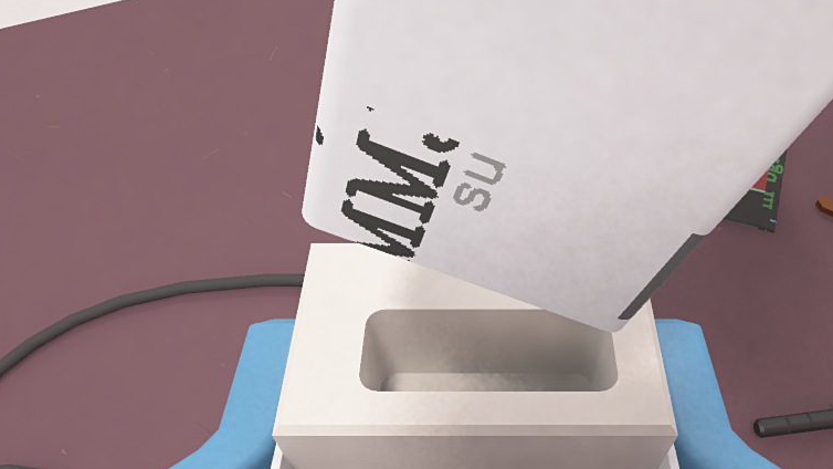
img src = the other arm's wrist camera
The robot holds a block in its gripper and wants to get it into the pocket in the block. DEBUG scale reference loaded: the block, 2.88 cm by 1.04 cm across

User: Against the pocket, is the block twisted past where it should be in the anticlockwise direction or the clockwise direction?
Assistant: clockwise
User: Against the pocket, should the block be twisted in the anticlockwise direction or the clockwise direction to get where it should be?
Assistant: anticlockwise
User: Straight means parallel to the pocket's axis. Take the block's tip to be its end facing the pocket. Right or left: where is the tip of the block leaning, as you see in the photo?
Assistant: left
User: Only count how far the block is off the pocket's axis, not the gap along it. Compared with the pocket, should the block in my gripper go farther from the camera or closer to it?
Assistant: It should go farther from the camera.
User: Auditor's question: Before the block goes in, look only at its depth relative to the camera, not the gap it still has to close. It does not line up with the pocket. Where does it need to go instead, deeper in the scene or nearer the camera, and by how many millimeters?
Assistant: Deeper in the scene, 3 mm
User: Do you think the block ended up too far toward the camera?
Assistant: Yes
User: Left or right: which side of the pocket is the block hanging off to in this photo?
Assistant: left
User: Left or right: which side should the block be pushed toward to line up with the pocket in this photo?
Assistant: right
